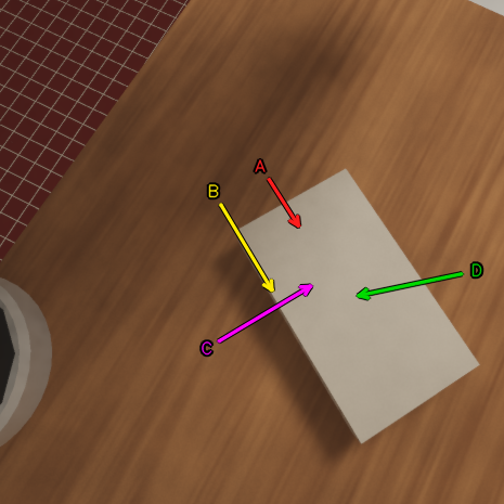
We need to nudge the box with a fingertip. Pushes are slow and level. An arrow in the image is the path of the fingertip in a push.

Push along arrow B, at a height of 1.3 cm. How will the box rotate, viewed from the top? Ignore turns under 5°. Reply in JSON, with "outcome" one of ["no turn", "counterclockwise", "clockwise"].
{"outcome": "counterclockwise"}

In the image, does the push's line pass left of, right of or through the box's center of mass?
Left of it

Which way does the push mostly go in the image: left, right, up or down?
down

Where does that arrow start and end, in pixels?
From (220, 204) to (272, 290)
